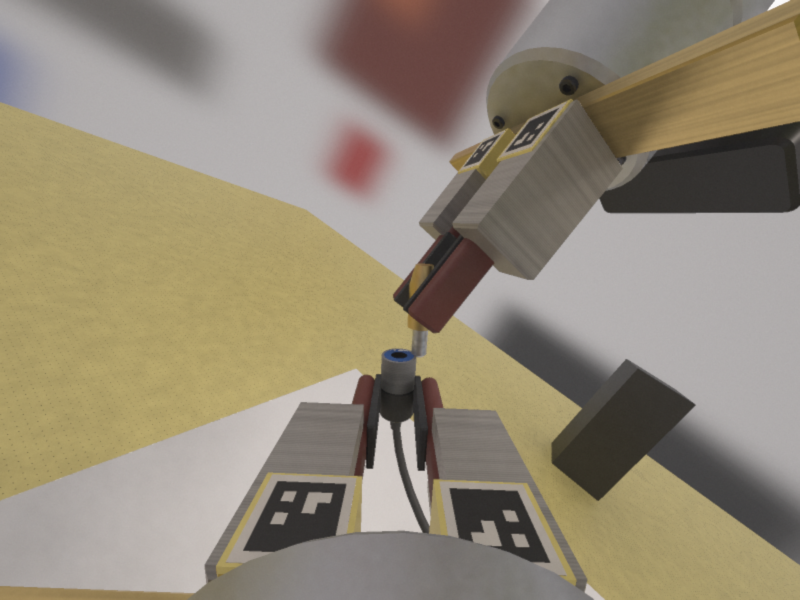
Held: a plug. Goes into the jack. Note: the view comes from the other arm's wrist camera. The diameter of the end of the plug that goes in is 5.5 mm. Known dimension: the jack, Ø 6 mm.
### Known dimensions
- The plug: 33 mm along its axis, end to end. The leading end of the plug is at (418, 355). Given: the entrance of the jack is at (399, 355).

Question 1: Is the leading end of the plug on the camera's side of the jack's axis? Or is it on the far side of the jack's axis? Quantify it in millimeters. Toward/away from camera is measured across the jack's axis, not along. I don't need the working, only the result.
Far side, 0.9 mm

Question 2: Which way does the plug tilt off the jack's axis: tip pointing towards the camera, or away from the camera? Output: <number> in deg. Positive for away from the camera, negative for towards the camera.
0

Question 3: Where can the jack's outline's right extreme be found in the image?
(407, 355)

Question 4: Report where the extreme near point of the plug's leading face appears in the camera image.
(418, 357)

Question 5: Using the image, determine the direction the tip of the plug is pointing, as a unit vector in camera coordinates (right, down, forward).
[-0.05, 0.97, 0.24]

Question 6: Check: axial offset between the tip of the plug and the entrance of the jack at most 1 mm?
Yes

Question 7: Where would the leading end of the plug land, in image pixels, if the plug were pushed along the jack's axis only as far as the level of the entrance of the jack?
(418, 355)

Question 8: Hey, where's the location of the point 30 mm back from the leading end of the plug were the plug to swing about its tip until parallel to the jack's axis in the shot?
(424, 273)
